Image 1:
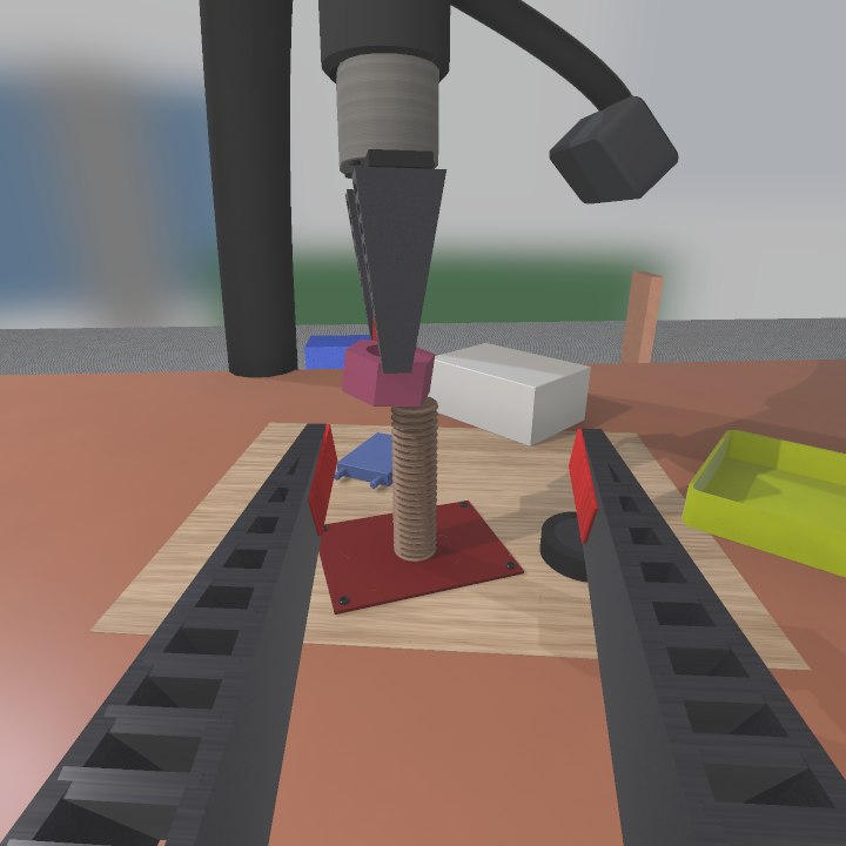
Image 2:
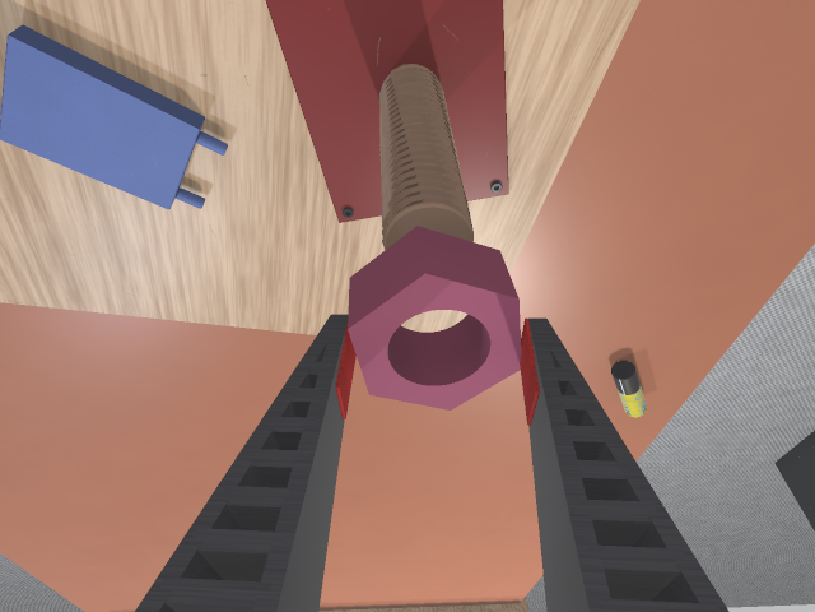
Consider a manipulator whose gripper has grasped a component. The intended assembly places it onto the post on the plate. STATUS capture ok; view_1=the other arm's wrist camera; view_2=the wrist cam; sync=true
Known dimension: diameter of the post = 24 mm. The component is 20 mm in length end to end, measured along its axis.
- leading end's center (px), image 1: [386, 392]
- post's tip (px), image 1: [414, 402]
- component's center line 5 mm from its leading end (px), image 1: [388, 382]
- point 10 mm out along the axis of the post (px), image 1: [414, 382]
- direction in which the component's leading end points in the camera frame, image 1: [-0.13, 0.92, 0.38]
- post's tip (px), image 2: [428, 243]
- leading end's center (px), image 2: [430, 297]
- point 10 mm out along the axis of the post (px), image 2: [432, 269]
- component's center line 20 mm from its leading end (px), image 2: [439, 348]
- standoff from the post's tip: 6 mm
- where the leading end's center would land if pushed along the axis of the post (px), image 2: [428, 282]
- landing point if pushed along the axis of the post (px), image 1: [387, 403]
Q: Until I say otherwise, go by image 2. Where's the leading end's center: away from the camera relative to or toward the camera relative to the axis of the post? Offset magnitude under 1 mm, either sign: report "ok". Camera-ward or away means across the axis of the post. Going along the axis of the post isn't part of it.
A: away
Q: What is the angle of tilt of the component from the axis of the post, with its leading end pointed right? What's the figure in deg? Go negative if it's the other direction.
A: -2
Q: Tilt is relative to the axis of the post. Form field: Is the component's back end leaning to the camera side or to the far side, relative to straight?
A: The back end leans 7° to the camera side.
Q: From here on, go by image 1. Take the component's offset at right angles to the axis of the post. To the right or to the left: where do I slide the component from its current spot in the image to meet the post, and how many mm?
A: To the right, 14 mm
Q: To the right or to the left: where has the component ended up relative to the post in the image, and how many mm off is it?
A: To the left, 14 mm
